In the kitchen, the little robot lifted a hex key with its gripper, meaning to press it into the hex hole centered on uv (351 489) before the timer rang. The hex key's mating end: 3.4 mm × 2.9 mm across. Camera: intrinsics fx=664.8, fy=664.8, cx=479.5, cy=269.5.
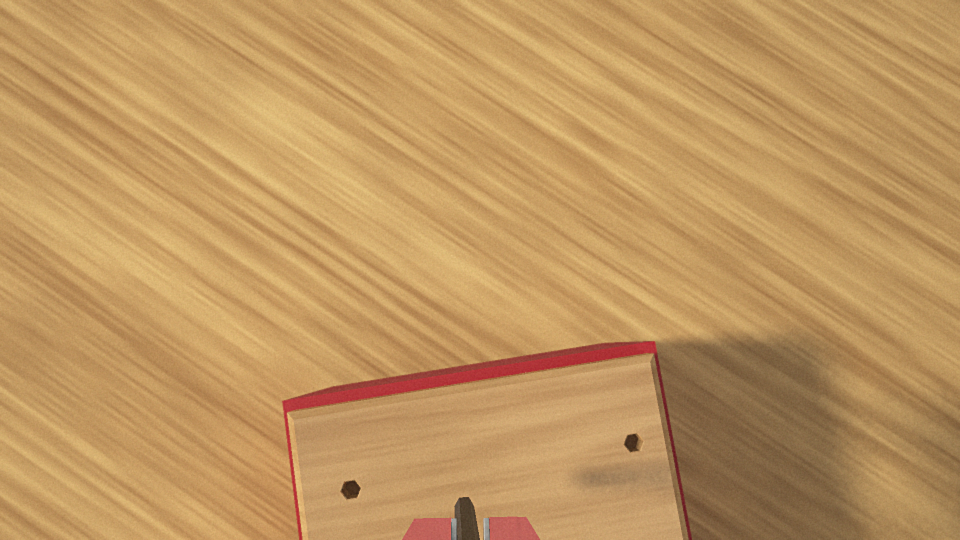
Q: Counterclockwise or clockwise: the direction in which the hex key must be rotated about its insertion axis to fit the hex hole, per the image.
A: counterclockwise
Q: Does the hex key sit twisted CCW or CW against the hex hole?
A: It sits twisted 8° CW.
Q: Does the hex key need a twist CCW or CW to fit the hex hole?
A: It needs an 8° twist CCW.
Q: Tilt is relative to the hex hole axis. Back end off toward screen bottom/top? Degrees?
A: Toward screen top, 2°
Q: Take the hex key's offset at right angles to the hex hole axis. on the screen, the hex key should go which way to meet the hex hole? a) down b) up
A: a
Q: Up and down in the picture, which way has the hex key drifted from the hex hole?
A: Up
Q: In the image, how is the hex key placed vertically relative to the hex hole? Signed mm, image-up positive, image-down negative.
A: +1.4 mm
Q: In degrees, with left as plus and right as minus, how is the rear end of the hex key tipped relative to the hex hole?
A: -2°
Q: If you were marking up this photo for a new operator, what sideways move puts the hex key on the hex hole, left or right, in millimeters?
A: Left, 22.8 mm
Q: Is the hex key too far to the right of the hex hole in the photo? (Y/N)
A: Y
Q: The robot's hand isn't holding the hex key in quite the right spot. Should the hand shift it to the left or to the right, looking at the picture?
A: It should shift it to the left.
